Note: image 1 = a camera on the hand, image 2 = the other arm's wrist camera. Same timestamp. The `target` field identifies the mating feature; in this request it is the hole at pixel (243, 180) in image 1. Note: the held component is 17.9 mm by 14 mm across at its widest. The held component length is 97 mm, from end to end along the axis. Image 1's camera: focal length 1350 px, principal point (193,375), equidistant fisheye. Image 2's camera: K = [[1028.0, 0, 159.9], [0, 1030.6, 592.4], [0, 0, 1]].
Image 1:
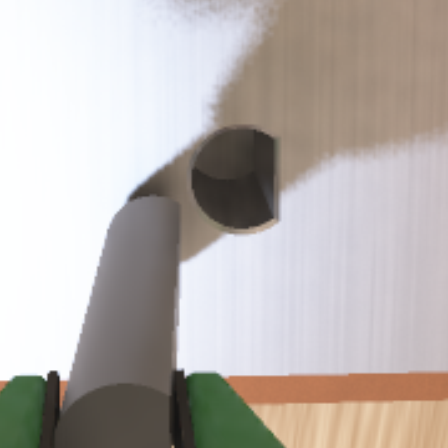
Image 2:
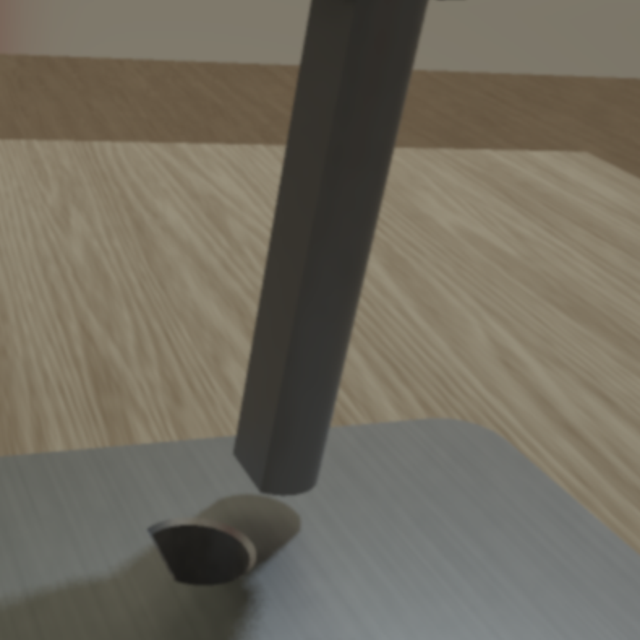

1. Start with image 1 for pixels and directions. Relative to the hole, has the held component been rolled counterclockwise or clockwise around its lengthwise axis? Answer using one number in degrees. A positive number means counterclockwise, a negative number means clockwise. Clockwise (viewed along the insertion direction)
-1
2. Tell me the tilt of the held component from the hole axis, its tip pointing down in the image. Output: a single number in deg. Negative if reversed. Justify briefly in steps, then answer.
Tip at (153,242)
50 mm back along its center line: (142,327)
If it were straight, that would be at (158,325)
The difference has a component of 1.5 px down in the image
At about 6.3 px/mm, that's 1.5 / 6.3 = 0.2 mm
Its tail end leans asin(0.2 / 50) = 0° that way
=> 0
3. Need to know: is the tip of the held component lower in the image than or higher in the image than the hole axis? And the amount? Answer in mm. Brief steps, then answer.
Tip at (153,242), hole at (243,180)
Gap along the axis ≈ 8.9 mm
Pushed straight in, it lands at (152,230)
Its miss has a component of 49.9 px down in the image
Scale that way ≈ 5.07 px/mm
Offset = 49.9 / 5.07 = 9.8 mm
=> lower, 9.8 mm
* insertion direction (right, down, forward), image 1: [-0.04, -0.35, 0.94]
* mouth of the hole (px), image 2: (196,549)
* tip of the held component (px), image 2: (271,471)
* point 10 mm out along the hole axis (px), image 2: (201,502)
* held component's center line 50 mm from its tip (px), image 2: (325,197)
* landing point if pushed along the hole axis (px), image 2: (264,511)
